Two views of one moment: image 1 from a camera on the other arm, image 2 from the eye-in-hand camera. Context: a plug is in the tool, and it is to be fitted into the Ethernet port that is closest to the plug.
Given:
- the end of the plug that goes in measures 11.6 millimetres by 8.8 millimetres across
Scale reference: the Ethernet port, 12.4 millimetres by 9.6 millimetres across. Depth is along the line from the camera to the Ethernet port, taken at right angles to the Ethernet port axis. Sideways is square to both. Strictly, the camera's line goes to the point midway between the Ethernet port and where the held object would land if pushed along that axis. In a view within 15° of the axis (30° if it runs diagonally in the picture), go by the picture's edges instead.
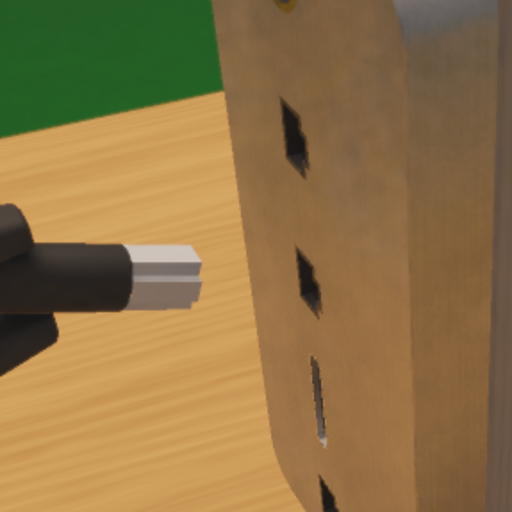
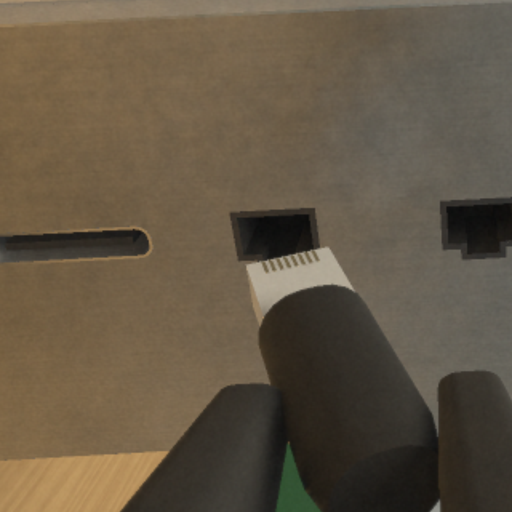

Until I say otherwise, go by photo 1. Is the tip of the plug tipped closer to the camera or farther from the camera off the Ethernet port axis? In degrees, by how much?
12° farther
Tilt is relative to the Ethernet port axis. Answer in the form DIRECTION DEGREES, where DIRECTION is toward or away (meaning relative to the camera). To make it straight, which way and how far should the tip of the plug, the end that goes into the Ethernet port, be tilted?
toward 12
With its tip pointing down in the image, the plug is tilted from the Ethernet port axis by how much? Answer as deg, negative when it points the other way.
17
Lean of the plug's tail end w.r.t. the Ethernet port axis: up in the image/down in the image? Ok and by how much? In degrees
17° up
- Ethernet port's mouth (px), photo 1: [307, 282]
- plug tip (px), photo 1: [191, 277]
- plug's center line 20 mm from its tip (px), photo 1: [98, 277]
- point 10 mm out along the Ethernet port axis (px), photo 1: [264, 296]
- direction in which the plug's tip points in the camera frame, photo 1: [0.84, -0.02, 0.54]
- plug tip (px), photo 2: [290, 275]
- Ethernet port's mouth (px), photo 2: [276, 234]
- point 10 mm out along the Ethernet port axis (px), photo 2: [264, 263]
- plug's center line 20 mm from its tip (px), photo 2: [323, 349]
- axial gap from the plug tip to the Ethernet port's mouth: 23.6 mm
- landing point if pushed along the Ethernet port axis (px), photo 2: [313, 204]
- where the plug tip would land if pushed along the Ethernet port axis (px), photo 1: [293, 243]
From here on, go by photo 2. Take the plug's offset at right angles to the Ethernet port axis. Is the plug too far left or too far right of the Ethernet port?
right
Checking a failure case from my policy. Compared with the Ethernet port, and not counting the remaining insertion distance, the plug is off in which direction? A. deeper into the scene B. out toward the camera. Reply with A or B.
B
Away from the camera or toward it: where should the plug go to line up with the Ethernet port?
Away from it
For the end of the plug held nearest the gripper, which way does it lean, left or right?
right
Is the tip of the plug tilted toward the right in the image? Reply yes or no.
no
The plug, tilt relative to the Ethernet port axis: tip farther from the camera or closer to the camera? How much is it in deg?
10° farther
